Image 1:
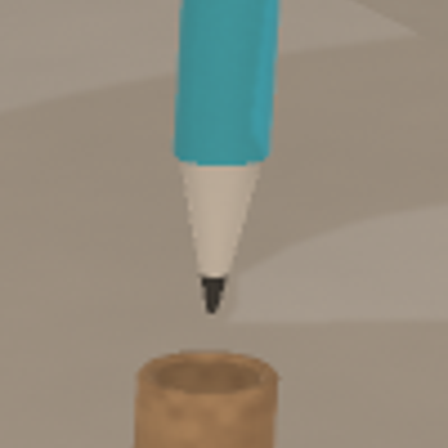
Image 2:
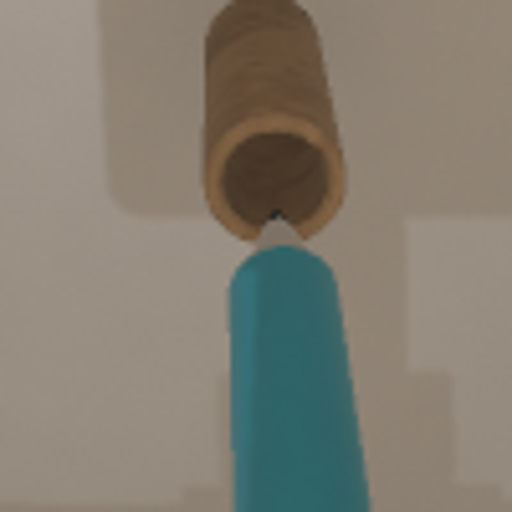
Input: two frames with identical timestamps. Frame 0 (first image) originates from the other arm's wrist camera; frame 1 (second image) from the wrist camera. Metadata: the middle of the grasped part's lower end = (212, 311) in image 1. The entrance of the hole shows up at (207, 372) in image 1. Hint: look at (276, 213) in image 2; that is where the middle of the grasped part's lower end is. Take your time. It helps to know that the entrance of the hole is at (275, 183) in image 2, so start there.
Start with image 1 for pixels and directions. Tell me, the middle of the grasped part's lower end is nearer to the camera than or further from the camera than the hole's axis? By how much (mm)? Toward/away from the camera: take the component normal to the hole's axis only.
0 mm
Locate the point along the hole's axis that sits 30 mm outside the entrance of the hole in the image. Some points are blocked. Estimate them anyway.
(223, 90)
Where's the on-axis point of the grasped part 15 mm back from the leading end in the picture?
(220, 170)
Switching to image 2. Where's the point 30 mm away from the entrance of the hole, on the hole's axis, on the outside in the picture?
(289, 330)
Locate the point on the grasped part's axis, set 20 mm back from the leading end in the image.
(285, 312)
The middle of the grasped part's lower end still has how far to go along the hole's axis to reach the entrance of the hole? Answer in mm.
7 mm
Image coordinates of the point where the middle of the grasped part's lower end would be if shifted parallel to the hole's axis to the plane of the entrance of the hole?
(273, 185)
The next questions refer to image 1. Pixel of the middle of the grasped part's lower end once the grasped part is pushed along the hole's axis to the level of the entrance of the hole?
(208, 372)
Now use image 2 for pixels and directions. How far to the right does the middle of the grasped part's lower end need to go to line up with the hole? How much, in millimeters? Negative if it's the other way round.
0
